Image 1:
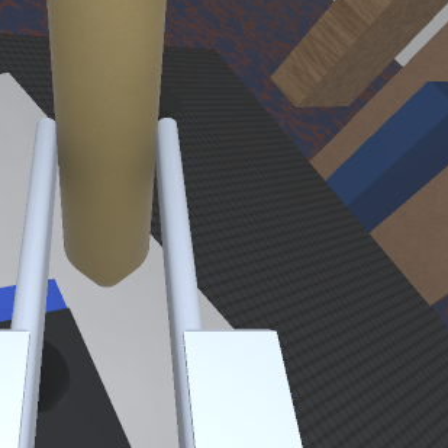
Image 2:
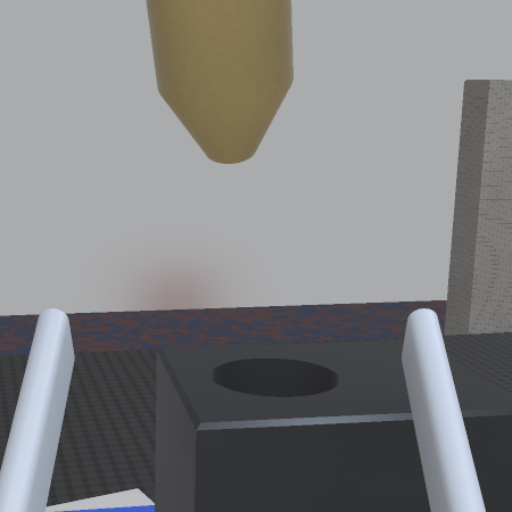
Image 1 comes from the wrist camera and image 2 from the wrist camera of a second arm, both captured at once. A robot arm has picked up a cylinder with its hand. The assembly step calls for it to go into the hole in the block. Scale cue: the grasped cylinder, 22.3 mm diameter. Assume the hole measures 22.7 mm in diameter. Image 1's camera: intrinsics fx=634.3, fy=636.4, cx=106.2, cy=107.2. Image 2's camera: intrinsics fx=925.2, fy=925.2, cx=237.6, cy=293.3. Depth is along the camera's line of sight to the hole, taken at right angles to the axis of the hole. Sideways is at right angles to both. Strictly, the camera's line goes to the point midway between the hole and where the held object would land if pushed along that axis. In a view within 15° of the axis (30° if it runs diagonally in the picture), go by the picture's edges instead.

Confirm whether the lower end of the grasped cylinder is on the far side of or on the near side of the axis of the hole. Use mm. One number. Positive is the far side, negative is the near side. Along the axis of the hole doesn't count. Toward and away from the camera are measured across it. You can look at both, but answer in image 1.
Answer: 10.2
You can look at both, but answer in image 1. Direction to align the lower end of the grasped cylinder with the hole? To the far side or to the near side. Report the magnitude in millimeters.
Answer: near side, 10.2 mm
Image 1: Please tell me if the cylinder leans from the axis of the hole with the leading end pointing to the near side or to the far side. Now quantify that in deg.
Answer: far side, 18 deg
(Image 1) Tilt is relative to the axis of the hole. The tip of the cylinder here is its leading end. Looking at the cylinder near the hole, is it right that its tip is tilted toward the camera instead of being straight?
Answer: No
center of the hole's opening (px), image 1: [35, 372]
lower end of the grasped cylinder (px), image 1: [106, 273]
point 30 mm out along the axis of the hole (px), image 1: [81, 319]
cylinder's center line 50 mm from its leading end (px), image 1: [106, 139]
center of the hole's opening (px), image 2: [275, 376]
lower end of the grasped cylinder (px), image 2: [230, 150]
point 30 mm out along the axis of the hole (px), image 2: [282, 204]
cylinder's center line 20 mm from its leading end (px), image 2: [222, 40]
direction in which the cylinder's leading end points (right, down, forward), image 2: [0.06, 0.77, 0.64]
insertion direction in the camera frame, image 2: [-0.03, 0.98, 0.21]
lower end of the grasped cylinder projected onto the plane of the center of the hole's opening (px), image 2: [224, 365]
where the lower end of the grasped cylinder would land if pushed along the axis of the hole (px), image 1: [47, 343]
